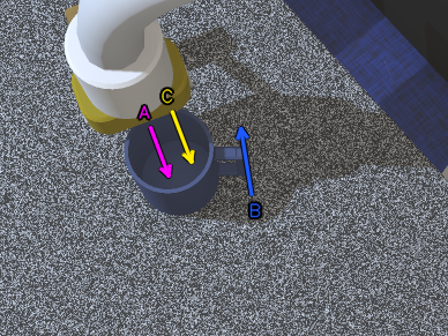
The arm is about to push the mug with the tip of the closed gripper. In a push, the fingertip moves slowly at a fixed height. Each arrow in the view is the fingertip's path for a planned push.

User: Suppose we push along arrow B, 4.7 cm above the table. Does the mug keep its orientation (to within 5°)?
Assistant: No

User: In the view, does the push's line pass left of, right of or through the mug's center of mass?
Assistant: Right of it

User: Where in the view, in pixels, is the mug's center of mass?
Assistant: (181, 165)

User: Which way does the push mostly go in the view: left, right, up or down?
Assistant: up
